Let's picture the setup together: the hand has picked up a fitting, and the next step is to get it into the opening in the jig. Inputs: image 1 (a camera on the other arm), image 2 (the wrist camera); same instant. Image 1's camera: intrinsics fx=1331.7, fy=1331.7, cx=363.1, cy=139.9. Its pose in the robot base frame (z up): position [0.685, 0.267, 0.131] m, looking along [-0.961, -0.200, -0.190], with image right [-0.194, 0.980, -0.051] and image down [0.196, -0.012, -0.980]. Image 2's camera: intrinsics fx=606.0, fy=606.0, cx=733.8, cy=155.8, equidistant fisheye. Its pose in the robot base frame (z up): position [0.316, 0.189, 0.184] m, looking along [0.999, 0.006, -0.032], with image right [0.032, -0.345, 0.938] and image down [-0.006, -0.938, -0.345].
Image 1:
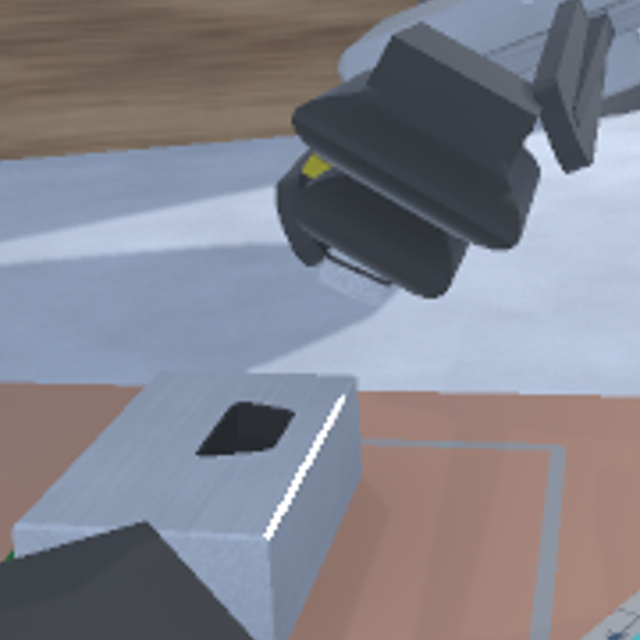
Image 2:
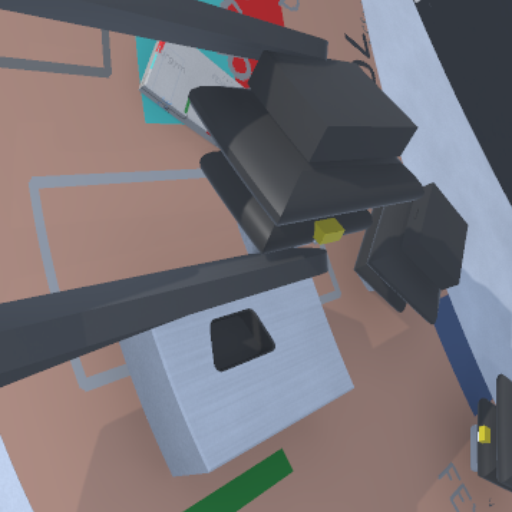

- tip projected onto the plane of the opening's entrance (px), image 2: (212, 263)
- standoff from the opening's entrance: 31.0 mm
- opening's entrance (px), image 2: (239, 337)
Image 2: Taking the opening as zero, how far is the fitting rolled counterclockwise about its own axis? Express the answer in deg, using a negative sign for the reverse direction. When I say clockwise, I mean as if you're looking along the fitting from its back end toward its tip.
0
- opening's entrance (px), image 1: (249, 428)
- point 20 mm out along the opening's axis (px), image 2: (277, 323)
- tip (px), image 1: (356, 279)
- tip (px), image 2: (270, 234)
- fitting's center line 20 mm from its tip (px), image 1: (404, 192)
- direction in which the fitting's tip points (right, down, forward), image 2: [-0.63, 0.78, 0.07]
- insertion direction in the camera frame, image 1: [0.05, 0.98, 0.19]
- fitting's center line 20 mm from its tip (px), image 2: (296, 178)
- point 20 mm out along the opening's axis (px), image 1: (243, 334)
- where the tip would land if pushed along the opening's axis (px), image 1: (364, 429)
